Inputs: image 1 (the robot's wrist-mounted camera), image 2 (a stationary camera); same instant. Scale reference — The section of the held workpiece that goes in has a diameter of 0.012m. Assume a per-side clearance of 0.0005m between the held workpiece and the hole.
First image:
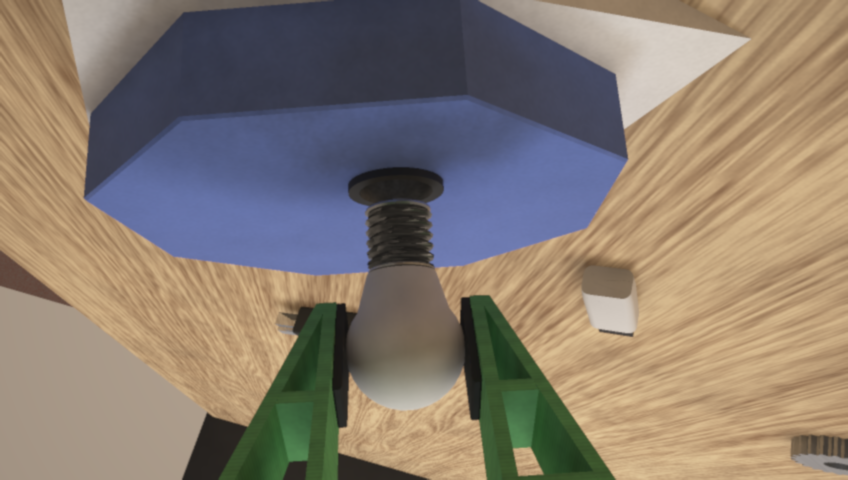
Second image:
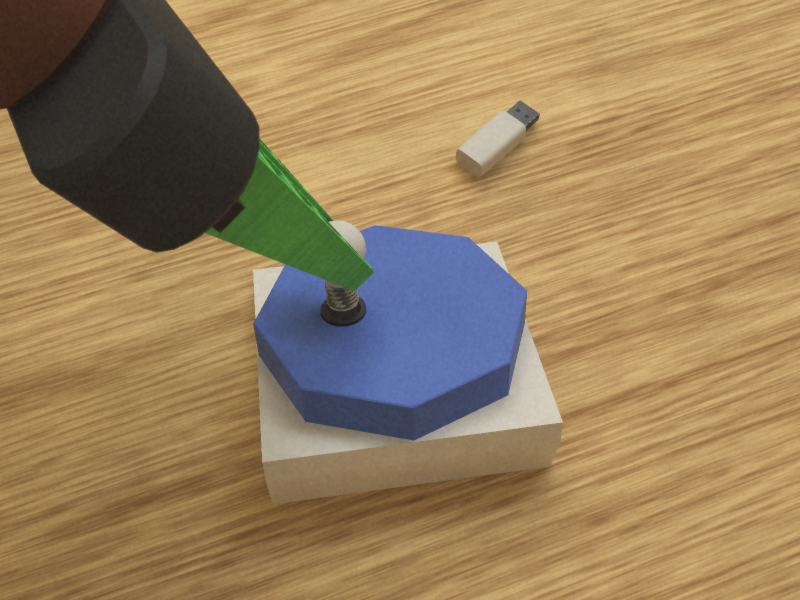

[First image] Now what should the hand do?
It's lined up and straight, so guide it straight in.
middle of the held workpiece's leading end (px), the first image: (398, 208)
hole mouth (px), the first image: (396, 192)
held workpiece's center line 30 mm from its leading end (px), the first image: (407, 380)
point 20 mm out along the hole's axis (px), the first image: (401, 303)
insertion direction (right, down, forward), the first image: [-0.06, -0.96, 0.28]
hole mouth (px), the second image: (343, 308)
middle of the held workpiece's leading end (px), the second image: (342, 301)
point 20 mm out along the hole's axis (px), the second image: (339, 266)
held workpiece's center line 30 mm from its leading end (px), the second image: (336, 237)
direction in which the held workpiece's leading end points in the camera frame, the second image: [0.04, 0.75, 0.66]
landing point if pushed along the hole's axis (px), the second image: (343, 307)
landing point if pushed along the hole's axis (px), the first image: (397, 193)
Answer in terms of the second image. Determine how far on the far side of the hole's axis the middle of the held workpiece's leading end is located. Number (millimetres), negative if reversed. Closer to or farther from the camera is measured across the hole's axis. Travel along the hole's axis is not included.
0.2
